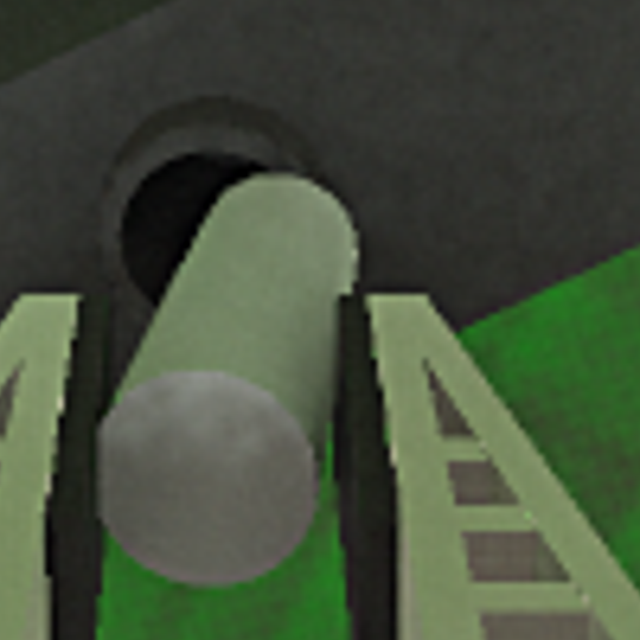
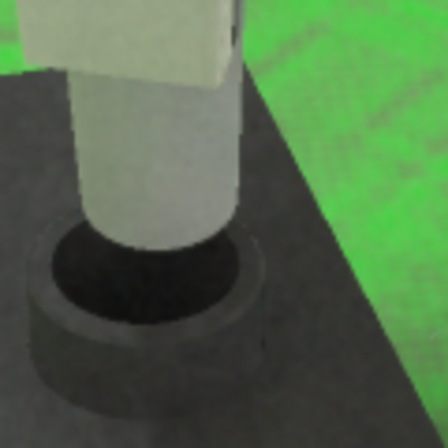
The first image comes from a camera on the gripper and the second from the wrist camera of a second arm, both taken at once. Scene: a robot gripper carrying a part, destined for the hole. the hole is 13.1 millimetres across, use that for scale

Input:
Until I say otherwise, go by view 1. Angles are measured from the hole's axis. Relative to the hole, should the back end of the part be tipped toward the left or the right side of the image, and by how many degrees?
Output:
Toward the right side, 5 degrees
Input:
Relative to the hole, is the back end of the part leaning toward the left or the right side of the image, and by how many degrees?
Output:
Toward the left side, 5 degrees
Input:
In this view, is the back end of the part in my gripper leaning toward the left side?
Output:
Yes
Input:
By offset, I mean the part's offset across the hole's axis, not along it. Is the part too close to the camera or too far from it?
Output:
Too close
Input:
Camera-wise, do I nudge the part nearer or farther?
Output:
farther
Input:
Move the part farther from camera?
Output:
Yes
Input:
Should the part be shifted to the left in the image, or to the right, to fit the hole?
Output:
It should be shifted to the left.
